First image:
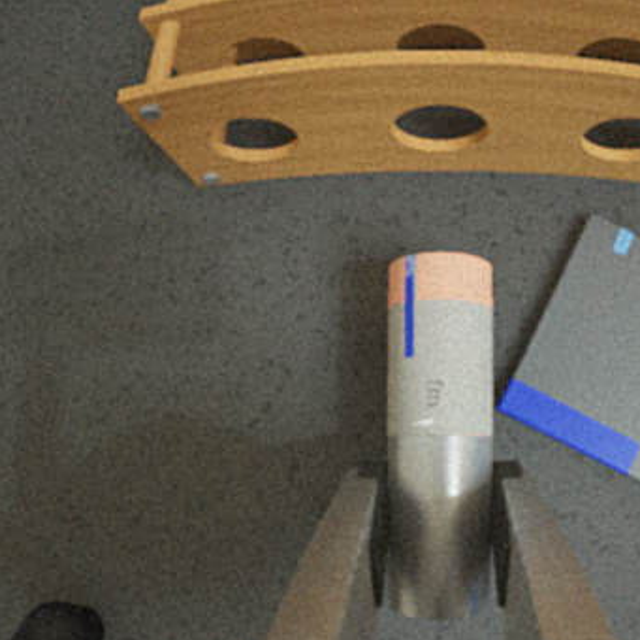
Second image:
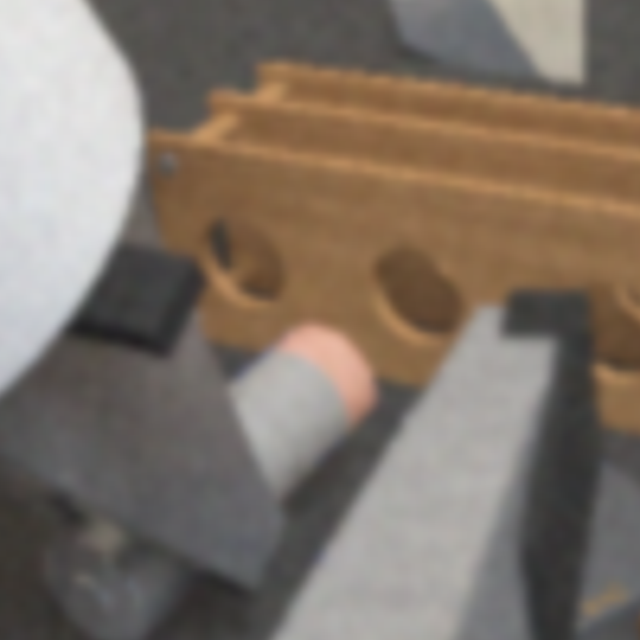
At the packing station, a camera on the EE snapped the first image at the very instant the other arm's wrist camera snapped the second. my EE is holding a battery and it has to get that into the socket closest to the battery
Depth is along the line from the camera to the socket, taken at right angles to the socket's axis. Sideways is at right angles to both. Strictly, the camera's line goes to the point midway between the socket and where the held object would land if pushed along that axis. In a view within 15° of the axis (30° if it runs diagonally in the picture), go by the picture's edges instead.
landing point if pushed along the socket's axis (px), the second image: (416, 295)
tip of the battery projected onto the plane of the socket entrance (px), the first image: (440, 129)
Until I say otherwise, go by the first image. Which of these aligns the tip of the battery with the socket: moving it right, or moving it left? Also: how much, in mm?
0.0 mm
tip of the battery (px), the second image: (327, 376)
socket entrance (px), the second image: (415, 295)
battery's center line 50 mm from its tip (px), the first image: (439, 510)
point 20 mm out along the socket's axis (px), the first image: (440, 209)
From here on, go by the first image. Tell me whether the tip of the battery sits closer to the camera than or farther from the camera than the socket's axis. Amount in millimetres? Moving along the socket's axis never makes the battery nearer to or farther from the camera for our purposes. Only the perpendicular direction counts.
closer, 0.1 mm
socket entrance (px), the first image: (440, 129)
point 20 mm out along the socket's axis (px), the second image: (363, 343)
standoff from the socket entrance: 33.1 mm
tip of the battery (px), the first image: (440, 266)
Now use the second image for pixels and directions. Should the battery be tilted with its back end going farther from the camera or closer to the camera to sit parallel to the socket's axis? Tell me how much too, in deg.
closer, 0.1 deg
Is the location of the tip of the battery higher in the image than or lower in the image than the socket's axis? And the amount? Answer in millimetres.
0.0 mm
